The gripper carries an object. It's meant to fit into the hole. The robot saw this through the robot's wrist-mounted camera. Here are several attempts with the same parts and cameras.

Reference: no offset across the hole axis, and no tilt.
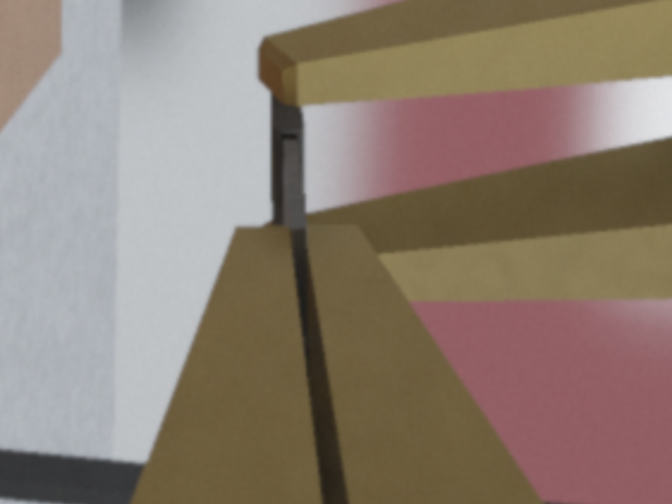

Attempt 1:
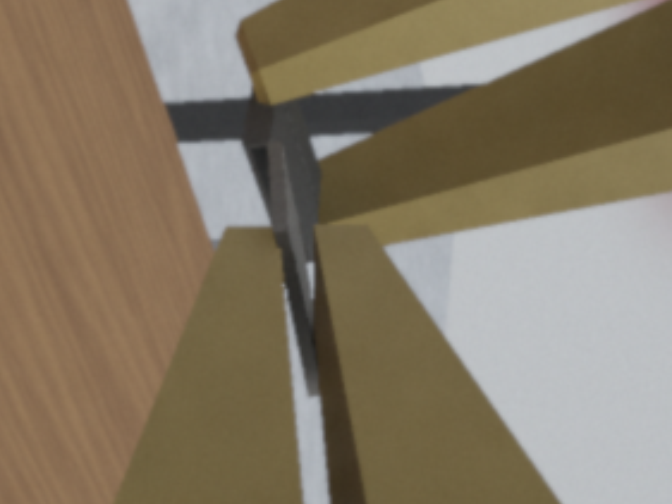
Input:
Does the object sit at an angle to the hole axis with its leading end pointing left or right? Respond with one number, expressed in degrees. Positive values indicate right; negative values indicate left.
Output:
-5
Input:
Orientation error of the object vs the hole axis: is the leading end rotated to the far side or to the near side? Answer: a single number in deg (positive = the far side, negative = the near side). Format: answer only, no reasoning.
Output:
19
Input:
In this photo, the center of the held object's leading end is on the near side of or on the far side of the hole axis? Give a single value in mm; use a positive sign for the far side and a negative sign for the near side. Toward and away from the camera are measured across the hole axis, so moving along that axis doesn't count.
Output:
-6
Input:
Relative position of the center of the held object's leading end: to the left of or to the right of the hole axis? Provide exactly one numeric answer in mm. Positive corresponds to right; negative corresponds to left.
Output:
2
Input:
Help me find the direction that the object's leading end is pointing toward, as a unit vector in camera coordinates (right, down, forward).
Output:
[-0.02, -0.22, 0.97]

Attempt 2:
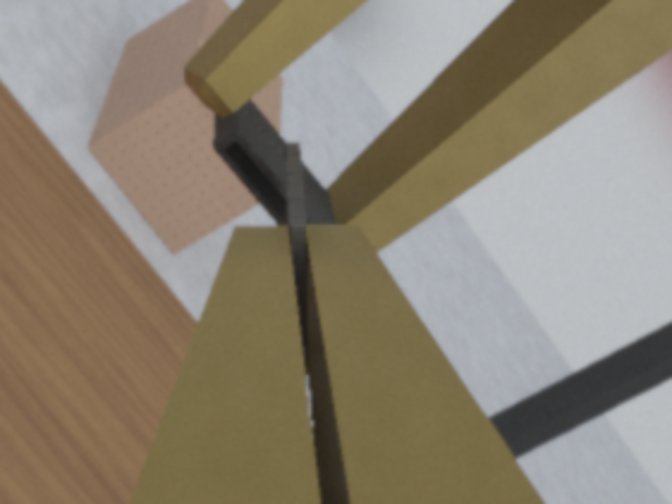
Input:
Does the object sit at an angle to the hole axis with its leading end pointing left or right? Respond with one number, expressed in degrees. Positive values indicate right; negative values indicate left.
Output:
1
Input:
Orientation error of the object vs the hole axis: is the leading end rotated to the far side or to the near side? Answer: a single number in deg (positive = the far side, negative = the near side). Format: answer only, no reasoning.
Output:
2
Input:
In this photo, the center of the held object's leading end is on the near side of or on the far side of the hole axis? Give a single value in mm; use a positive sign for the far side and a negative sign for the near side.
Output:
1
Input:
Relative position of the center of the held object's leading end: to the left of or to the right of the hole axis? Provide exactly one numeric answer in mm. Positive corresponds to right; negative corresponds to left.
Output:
2
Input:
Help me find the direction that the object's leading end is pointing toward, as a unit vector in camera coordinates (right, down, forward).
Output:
[0.00, -0.20, 0.98]

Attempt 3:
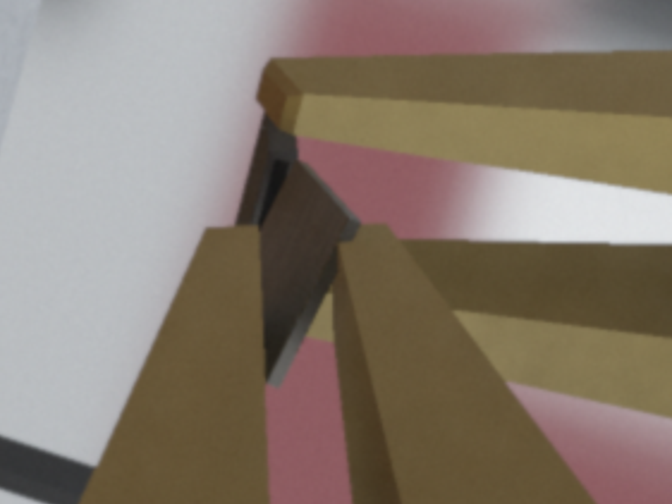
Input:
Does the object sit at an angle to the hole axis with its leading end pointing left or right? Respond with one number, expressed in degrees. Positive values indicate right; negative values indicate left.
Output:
-10
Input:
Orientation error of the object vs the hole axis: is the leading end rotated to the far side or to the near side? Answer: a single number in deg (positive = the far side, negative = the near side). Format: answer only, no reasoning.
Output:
7
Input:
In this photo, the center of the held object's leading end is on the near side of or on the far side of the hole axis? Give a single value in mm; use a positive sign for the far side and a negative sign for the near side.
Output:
-2
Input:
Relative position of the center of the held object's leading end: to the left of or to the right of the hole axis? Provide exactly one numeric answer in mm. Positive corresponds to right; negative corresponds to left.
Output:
0
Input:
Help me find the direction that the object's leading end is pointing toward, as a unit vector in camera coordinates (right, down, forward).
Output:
[-0.19, -0.09, 0.98]
